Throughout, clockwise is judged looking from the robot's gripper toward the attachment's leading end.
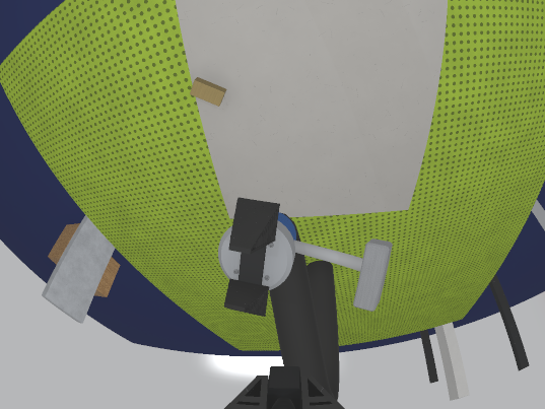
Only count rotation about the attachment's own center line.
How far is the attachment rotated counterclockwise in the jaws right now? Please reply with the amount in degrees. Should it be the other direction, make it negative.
0
